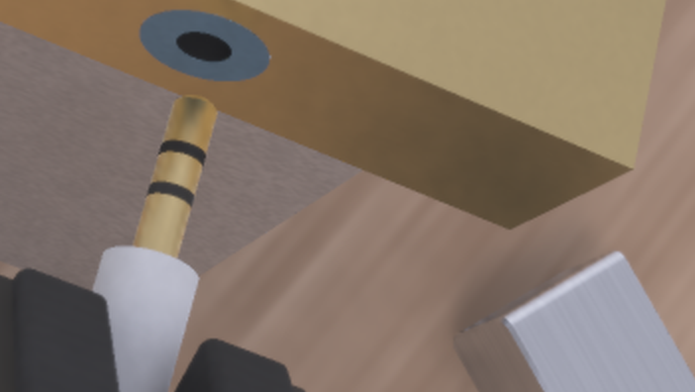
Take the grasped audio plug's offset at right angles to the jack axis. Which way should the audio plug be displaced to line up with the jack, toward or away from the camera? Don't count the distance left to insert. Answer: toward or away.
toward
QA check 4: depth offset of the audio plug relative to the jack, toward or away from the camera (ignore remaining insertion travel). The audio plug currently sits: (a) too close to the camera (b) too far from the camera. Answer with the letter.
b
